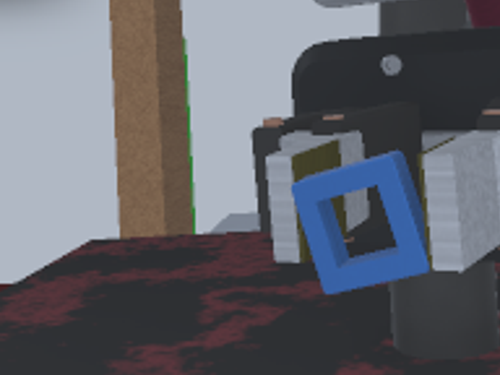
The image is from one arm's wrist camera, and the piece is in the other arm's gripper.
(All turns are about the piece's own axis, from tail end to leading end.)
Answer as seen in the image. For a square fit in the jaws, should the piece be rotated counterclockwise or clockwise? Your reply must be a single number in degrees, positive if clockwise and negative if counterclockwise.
14
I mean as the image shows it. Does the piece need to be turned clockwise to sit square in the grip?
Yes
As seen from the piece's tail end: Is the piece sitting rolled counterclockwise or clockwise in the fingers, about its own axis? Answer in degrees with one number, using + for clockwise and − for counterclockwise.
14
